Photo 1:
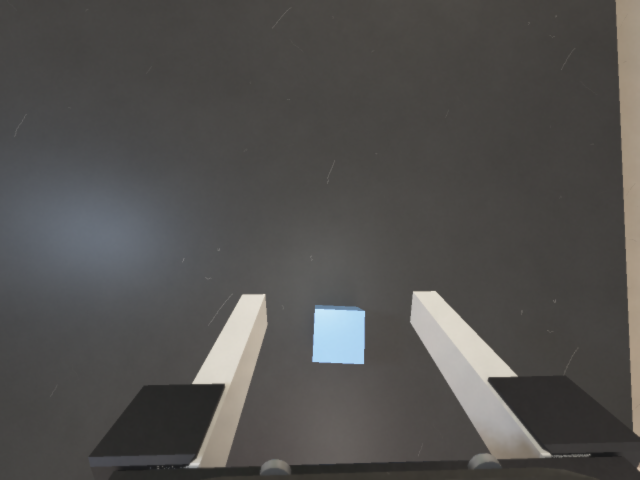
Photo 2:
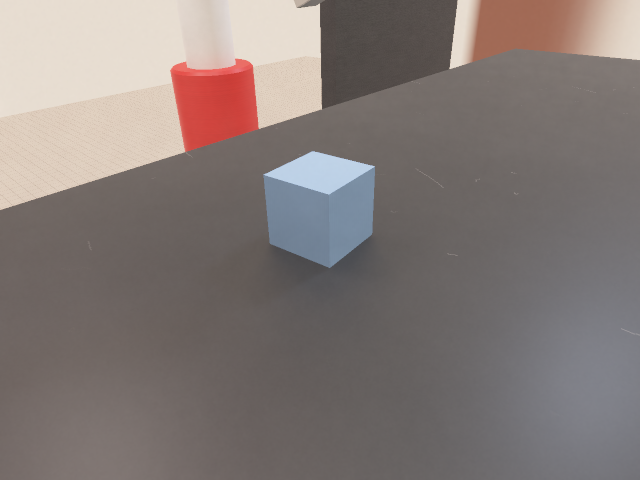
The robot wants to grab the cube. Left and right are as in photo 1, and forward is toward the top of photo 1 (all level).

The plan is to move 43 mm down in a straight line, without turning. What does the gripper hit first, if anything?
Nothing
